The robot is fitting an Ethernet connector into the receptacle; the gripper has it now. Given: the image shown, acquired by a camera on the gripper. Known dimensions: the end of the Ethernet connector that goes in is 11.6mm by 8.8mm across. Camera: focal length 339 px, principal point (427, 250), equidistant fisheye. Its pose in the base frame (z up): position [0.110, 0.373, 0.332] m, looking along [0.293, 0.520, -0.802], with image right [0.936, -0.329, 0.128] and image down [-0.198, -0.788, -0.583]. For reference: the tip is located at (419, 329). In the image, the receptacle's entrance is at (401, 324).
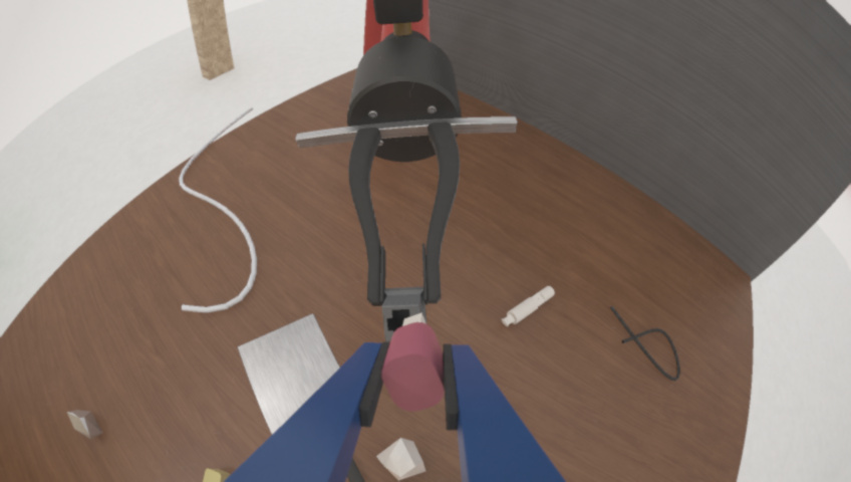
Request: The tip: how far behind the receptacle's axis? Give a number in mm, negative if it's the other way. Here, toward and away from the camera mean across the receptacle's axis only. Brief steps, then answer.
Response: Tip at (419, 329), receptacle at (401, 324)
Gap along the axis ≈ 9.5 mm
Pushed straight in, it lands at (420, 321)
Its miss has a component of 6.5 px toward the viewer
Scale that way ≈ 2.41 px/mm
Offset = 6.5 / 2.41 = 2.7 mm
Final answer: -2.7
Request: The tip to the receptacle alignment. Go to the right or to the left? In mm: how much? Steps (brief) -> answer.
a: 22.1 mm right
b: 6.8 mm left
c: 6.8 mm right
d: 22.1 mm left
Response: Tip at (419, 329), receptacle at (401, 324)
Gap along the axis ≈ 9.5 mm
Pushed straight in, it lands at (420, 321)
Its miss has a component of 17.6 px to the right
Scale that way ≈ 2.6 px/mm
Offset = 17.6 / 2.6 = 6.8 mm
Final answer: b
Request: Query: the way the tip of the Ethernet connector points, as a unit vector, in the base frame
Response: [0.33, 0.62, -0.71]
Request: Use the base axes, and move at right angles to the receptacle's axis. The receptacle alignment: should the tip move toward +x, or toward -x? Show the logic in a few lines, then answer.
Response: Move to the right ≈ -6.8 mm, along [0.88, -0.47, 0.01]
Move away from the viewer ≈ 2.7 mm, along [-0.33, -0.63, -0.70]
x: -6.8 × 0.88 + 2.7 × -0.33 = -6.9 mm
Final answer: -x
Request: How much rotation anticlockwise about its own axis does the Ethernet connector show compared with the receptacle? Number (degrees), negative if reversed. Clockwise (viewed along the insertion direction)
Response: 18
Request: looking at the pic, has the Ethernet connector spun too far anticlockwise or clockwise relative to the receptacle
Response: anticlockwise
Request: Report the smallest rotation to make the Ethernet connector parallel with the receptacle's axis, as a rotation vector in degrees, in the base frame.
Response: [0, 0, 0]
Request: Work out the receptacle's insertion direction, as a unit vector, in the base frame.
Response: [0.33, 0.62, -0.71]
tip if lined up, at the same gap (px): (399, 333)
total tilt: 0 degrees
